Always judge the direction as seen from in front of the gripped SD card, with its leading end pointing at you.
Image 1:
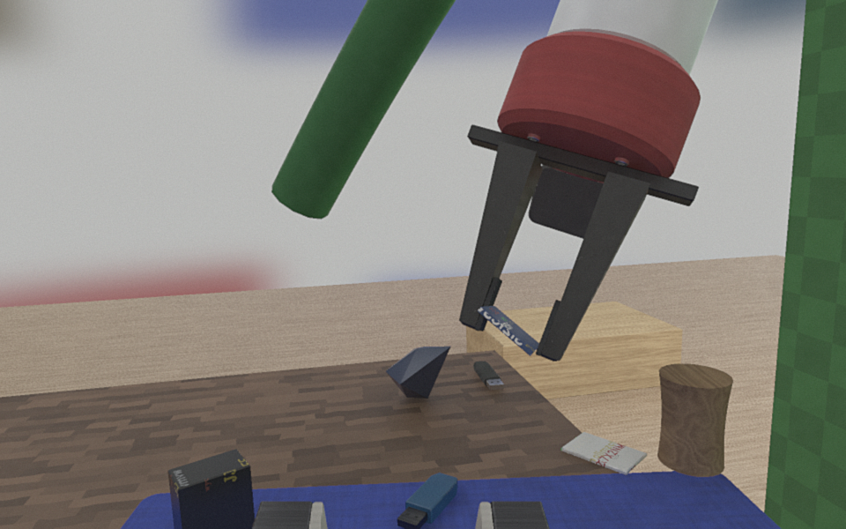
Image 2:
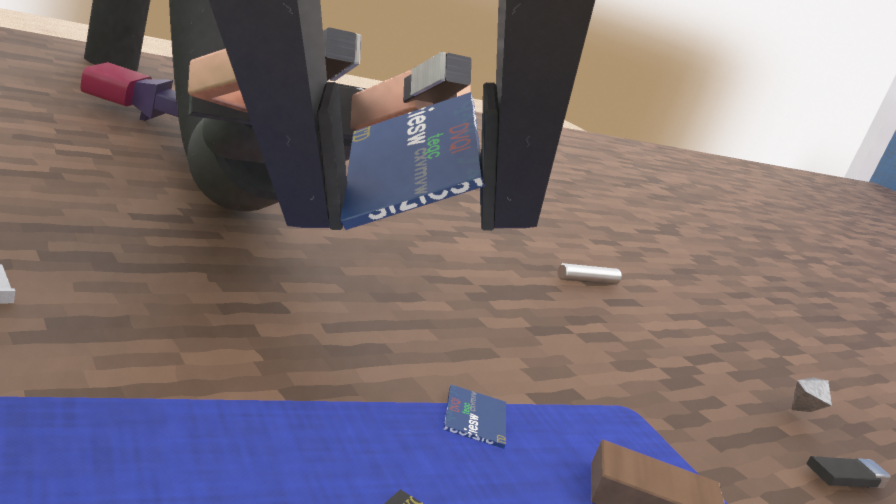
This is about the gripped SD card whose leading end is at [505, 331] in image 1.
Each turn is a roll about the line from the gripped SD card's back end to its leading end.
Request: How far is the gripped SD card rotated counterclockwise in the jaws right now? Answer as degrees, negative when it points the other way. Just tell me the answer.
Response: -19.3

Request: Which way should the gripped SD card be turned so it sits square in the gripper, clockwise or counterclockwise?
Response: counterclockwise
